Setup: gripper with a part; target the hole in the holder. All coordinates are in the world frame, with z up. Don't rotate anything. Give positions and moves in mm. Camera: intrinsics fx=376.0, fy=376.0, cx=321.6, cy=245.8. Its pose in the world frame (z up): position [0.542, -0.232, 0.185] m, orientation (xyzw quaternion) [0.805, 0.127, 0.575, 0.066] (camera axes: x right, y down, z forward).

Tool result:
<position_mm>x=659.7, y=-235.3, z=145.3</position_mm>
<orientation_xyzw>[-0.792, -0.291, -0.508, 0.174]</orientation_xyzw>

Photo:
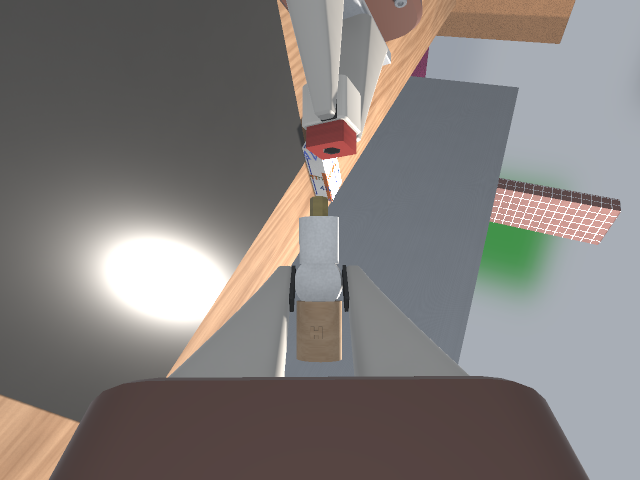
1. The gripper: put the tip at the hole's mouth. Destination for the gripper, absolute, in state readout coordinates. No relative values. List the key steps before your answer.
Now at x=659.7, y=-235.3, z=145.3
Move by x=11.7, y=20.0, z=-5.1
x: 659.7 + 11.7 = 671.4
y: -235.3 + 20.0 = -215.3
z: 145.3 - 5.1 = 140.2
Answer: x=671.4, y=-215.3, z=140.2
